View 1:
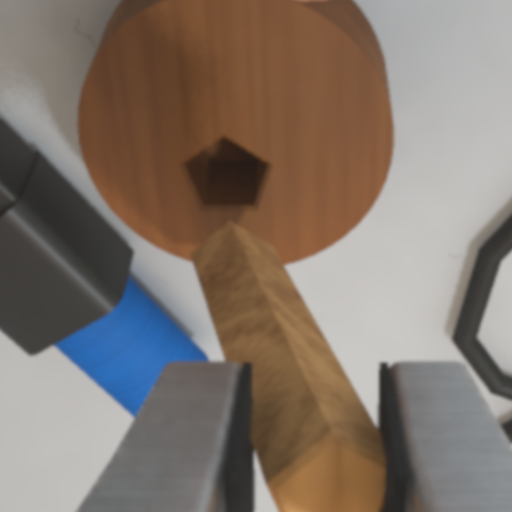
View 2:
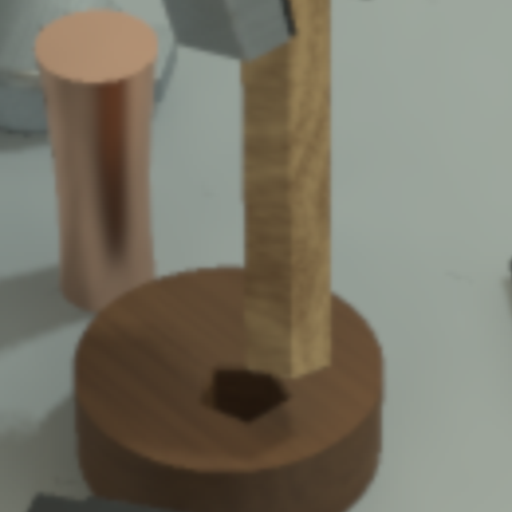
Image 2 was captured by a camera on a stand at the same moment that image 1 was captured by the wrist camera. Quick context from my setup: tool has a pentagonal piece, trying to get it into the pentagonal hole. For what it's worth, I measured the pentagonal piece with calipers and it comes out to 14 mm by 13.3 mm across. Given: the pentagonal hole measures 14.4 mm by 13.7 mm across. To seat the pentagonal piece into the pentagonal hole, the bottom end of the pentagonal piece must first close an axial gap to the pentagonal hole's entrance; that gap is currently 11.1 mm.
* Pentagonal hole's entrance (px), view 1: (226, 177)
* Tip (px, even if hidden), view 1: (231, 261)
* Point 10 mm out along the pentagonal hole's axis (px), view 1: (222, 209)
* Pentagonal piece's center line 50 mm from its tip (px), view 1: (290, 394)
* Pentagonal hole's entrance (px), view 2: (244, 390)
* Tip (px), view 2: (287, 365)
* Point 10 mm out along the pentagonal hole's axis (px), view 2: (243, 344)
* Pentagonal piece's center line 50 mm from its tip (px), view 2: (284, 62)
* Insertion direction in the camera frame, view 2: [0.01, 0.68, 0.73]
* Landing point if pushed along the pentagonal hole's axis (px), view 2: (287, 416)
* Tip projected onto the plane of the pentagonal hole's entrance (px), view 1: (235, 224)
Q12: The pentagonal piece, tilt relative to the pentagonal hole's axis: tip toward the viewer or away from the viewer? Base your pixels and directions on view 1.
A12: Away
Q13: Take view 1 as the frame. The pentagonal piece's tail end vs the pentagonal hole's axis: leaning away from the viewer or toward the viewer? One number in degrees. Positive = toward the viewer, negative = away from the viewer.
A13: 18
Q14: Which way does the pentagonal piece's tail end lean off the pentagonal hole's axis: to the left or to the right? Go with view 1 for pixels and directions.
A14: Right
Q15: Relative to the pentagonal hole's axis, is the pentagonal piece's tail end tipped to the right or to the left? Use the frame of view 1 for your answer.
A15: Right
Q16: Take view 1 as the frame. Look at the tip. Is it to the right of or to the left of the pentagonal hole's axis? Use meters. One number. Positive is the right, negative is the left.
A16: 0.0026
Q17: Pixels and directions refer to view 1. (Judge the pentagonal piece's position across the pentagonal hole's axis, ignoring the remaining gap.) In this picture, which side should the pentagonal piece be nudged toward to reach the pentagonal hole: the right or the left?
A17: It should be nudged toward the left.
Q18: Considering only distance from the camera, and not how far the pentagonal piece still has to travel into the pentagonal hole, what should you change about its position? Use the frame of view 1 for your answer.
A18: Move it closer to the camera
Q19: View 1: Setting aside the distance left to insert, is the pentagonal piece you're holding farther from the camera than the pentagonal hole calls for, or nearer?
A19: Farther
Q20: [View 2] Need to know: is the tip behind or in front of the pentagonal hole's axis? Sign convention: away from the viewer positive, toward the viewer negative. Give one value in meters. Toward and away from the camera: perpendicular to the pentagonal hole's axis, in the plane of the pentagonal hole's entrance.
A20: -0.0065
